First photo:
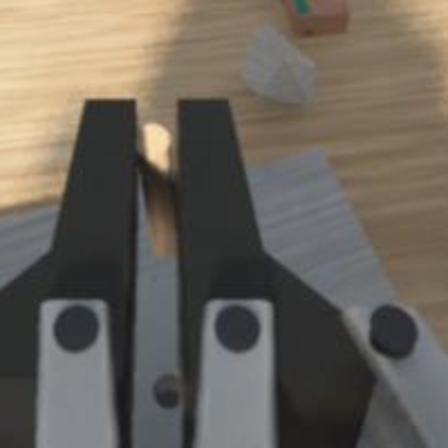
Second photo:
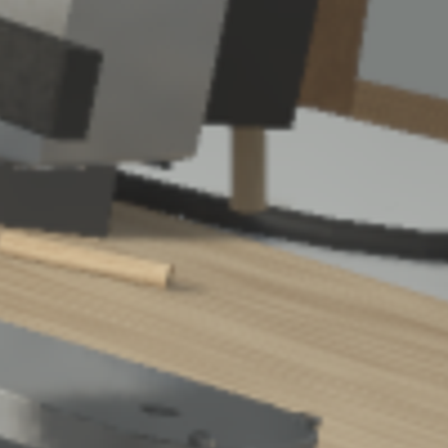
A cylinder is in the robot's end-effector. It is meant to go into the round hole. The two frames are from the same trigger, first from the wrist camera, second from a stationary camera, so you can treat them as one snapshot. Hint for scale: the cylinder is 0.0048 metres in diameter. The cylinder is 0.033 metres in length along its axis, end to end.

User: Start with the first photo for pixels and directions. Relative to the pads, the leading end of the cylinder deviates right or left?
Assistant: Right

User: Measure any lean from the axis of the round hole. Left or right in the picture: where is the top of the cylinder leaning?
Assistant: Left

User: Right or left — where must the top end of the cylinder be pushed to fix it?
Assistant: It must be pushed to the right.

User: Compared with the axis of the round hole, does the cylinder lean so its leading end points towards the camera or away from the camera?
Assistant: Away

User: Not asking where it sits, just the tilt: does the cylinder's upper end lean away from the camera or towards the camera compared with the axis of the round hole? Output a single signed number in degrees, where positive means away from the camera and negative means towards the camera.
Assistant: -10

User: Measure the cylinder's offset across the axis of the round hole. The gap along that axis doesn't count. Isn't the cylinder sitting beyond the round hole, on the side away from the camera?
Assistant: Yes

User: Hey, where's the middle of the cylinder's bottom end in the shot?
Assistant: (166, 242)

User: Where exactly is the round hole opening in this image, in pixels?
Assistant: (169, 391)

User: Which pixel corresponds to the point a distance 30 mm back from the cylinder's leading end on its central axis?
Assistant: (153, 153)

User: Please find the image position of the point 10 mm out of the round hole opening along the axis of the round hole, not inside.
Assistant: (168, 363)

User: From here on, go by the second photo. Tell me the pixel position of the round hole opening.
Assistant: (160, 410)

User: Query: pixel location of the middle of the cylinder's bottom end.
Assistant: (249, 207)

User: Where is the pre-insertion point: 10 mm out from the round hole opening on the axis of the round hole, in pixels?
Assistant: (170, 338)

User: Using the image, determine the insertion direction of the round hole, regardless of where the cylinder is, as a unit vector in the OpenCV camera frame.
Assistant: [-0.14, 0.98, 0.12]

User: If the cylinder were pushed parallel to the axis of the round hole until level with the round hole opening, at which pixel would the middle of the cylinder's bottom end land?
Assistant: (219, 407)

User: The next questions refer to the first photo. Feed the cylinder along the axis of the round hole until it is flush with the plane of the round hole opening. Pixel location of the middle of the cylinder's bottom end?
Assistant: (167, 328)
